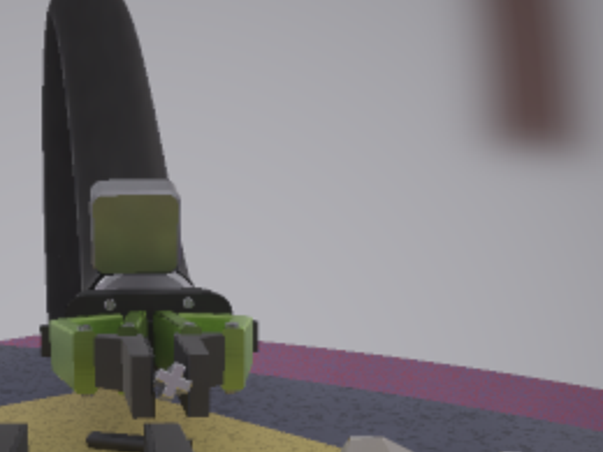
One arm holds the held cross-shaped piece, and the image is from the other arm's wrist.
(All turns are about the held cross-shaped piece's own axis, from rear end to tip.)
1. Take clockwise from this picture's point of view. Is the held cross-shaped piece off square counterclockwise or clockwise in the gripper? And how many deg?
Clockwise, 24 deg
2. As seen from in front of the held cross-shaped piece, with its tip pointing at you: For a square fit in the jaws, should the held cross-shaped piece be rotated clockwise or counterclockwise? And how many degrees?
Counterclockwise, 24 deg
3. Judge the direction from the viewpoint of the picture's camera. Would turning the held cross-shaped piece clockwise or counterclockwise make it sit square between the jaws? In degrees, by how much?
Counterclockwise, 24 deg
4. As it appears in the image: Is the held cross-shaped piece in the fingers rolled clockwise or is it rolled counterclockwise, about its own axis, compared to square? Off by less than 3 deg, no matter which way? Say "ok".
Clockwise
